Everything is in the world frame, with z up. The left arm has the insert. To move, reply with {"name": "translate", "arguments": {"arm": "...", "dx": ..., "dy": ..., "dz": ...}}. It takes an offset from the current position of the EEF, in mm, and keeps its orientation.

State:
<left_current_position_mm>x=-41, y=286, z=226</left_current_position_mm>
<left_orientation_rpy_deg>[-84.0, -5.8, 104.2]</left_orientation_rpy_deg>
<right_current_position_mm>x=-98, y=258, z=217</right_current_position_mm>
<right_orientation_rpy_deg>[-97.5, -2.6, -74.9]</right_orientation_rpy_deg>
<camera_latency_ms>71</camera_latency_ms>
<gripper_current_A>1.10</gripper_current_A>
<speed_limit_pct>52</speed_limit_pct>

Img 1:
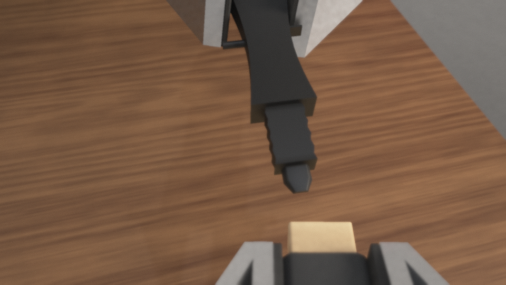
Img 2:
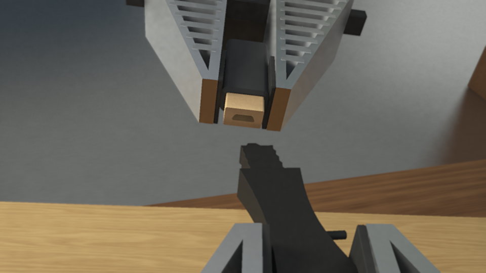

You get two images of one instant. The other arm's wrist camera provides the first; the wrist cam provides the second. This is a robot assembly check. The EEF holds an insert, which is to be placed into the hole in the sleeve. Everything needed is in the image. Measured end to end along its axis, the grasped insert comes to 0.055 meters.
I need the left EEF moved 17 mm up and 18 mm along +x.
{"name": "translate", "arguments": {"arm": "left", "dx": 18, "dy": 0, "dz": 17}}
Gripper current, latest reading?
1.10 A
